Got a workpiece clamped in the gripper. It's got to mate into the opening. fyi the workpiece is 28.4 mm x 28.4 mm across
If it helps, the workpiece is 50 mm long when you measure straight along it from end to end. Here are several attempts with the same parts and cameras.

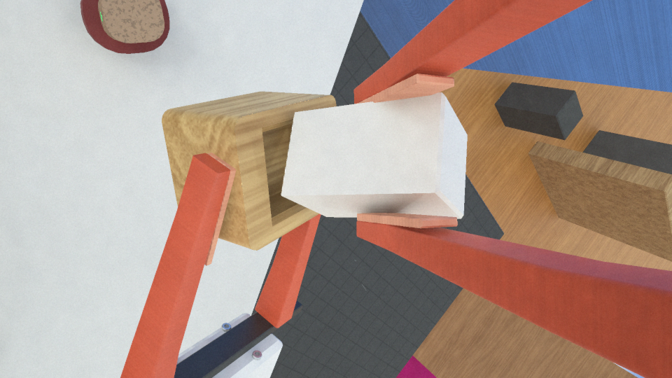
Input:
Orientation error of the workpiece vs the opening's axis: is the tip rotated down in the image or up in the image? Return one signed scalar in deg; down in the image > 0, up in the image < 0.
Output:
11

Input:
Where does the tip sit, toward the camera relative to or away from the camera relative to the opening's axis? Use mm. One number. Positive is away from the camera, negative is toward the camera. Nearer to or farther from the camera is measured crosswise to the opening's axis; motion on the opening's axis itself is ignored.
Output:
0.5

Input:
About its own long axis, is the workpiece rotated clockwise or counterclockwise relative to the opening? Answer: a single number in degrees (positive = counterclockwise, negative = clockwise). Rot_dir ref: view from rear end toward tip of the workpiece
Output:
-35

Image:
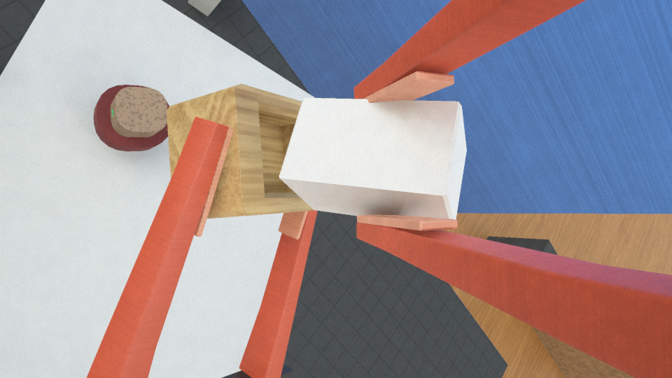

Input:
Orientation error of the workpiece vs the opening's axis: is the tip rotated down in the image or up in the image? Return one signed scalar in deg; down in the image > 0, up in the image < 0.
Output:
-13

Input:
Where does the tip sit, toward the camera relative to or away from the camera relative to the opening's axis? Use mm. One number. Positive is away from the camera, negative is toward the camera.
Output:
-10.4

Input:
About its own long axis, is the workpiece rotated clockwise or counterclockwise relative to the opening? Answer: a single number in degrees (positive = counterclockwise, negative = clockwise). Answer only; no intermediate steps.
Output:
-23

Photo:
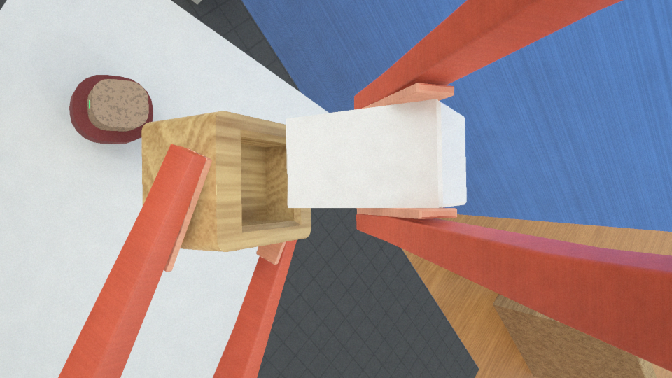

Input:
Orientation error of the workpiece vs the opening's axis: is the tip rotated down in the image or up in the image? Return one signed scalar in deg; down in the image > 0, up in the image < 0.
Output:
0

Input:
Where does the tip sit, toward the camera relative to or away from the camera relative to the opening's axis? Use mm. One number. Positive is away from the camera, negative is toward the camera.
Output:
3.0

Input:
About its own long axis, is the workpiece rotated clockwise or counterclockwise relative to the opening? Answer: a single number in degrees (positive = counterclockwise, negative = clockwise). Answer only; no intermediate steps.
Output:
0

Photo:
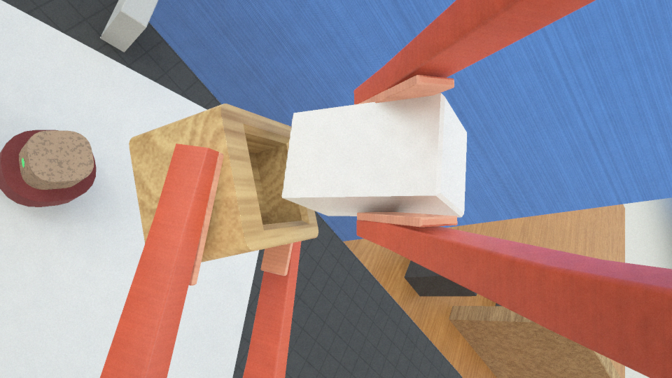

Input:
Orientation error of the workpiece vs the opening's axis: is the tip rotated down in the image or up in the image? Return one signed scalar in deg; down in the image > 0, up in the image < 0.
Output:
-10

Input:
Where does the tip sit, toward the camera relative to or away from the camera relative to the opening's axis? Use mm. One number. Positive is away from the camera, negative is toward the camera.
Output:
6.3

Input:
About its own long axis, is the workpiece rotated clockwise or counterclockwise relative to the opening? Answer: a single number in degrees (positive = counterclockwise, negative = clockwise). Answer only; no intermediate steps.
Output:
-14

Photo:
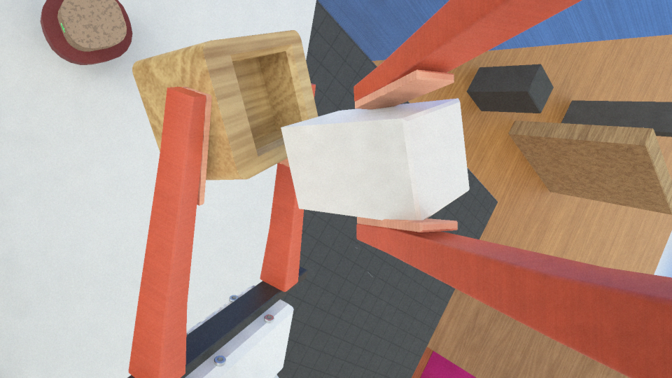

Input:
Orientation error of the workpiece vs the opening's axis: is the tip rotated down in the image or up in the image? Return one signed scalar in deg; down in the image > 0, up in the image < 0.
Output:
-1

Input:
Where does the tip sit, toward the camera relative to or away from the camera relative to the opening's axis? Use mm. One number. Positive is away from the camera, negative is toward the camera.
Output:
4.9

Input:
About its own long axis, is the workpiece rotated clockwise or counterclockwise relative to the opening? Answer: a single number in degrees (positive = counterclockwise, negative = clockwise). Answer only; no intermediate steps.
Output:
-3

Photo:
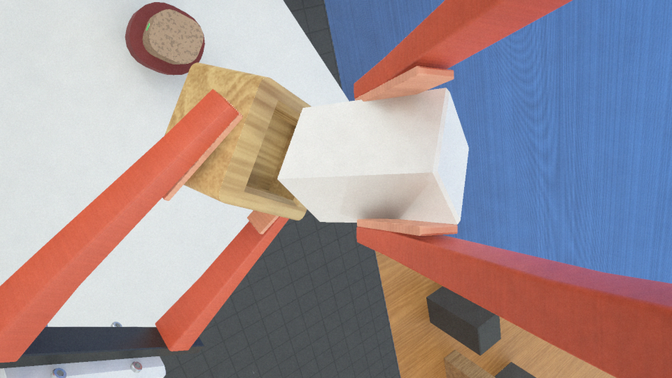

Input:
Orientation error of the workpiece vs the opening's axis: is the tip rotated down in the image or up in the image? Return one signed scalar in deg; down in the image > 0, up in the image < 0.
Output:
18

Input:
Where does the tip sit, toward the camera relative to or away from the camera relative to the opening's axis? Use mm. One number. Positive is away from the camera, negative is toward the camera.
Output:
-5.5

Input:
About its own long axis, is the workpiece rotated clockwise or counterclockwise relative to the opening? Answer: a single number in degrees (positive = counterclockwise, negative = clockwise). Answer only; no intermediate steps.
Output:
-20
